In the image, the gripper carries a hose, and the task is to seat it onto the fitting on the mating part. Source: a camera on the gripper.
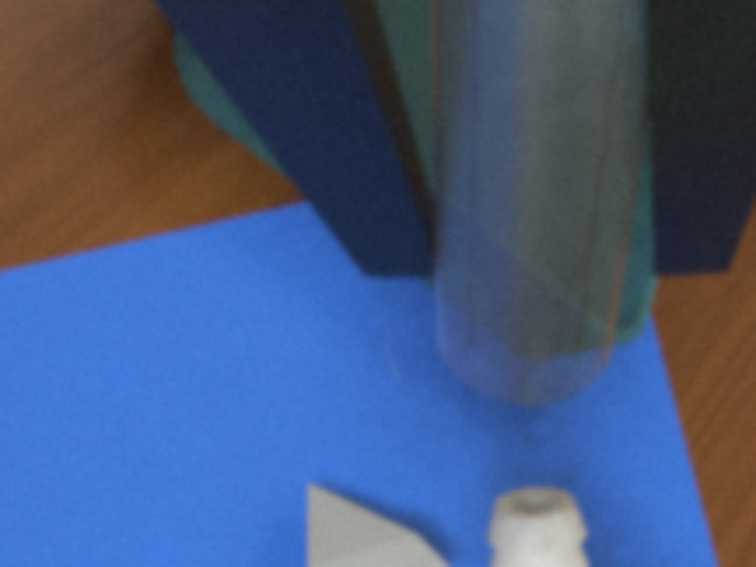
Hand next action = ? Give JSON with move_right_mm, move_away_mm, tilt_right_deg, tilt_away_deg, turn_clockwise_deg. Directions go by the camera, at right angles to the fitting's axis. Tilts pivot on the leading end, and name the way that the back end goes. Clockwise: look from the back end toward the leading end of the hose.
{"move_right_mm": -0.1, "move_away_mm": 0.0, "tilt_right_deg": -5, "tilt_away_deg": 34, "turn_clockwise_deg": 0}
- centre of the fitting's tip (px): (534,502)
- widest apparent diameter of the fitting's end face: 78 px
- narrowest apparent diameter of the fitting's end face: 30 px
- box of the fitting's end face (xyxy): [495, 487, 573, 517]
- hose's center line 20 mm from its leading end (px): (538,159)
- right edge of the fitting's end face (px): (573,500)
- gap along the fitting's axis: 15.6 mm
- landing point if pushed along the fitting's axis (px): (535,502)
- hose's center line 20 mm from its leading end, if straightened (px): (509,91)
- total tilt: 35°
